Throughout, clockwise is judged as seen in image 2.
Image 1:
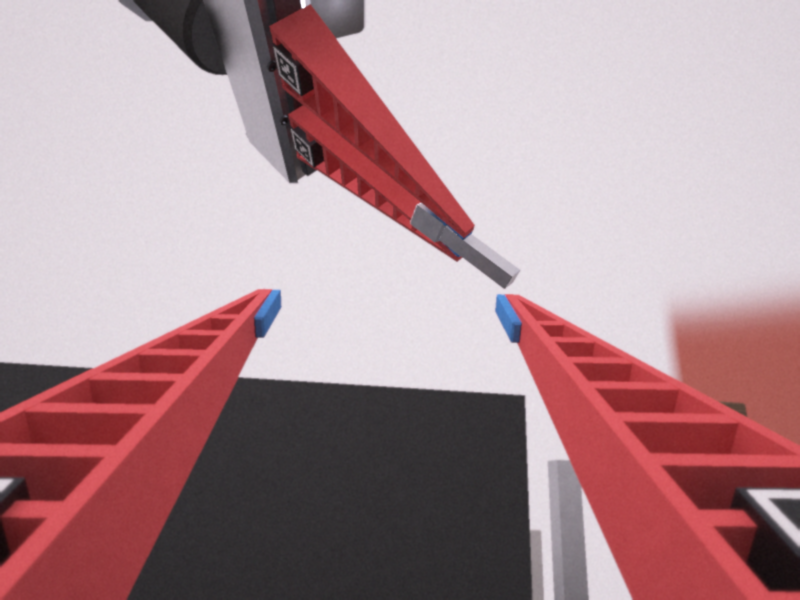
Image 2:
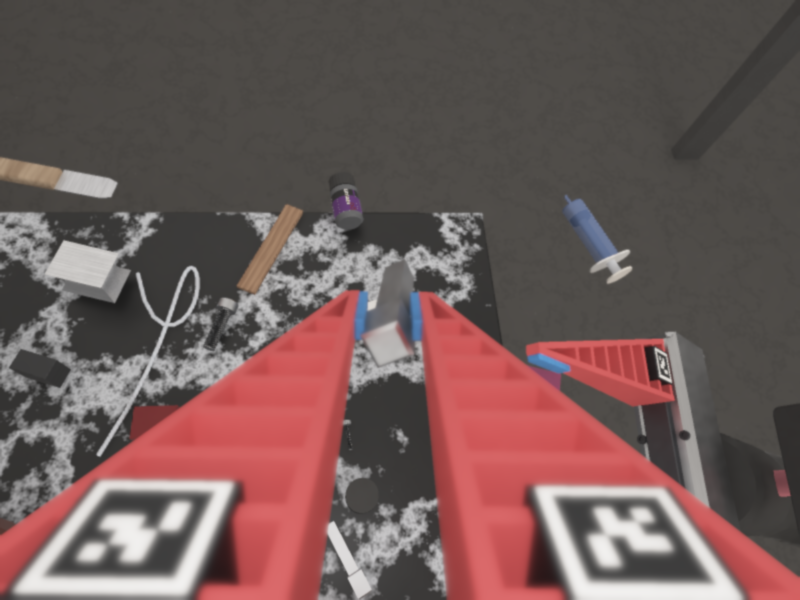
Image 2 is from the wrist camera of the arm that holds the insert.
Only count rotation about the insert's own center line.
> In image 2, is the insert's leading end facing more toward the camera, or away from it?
away
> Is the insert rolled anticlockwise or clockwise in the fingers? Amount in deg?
26.4 degrees anticlockwise
